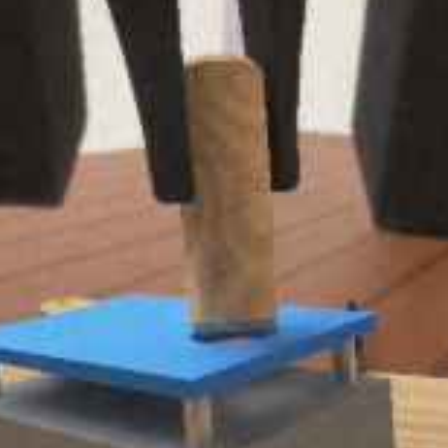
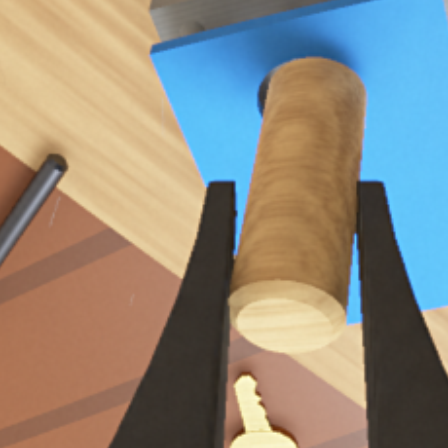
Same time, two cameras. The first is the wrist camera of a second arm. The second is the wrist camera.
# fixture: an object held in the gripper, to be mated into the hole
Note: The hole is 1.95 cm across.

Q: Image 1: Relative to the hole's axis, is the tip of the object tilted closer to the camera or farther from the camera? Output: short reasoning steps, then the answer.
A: If it were straight, the object would be seen about 78° from end-on
It's seen about 88° from end-on
Its tail end leans 88 - 78 = 10° farther from the camera, so its tip points closer to the camera
Final answer: closer
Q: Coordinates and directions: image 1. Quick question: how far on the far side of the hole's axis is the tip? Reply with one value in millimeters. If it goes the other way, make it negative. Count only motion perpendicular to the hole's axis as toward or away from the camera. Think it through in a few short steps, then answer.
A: Image 1: tip at [234, 330], hole at [235, 332]
Image 2: tip at [318, 88], hole at [306, 100]
Let g be the gap along the axis, d the offset away from image 1's camera, and s the offset to the right in image 1
s ≈ -0.1 mm
In image 1 it looks 0.5 mm out along the axis: 0.98 g + 0.21 d = 0.5
In image 2 it looks -2.2 mm out along the axis: 0.57 g + 0.71 d - 0.42 s = -2.2
Solving: g = 1.4 mm, d = -4.3 mm
Final answer: -4.3
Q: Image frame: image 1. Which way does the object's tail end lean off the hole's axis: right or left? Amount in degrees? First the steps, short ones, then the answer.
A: Tip at [234, 330]
50 mm back along its center line: [218, 89]
If it were straight, that would be at [210, 81]
The difference has a component of 6.6 px right
At about 4.97 px/mm, that's 6.6 / 4.97 = 1.3 mm
Its tail end leans asin(1.3 / 50) = 1° that way, so its tip points left
Final answer: right, 1°
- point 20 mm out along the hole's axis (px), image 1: [226, 238]
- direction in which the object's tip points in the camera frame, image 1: [0.07, 1.00, -0.01]
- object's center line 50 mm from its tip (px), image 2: [288, 300]
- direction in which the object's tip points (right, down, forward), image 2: [0.11, -0.76, 0.64]
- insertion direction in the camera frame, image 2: [0.00, -0.67, 0.75]
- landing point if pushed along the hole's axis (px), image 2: [318, 84]
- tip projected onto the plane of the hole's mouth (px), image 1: [235, 337]
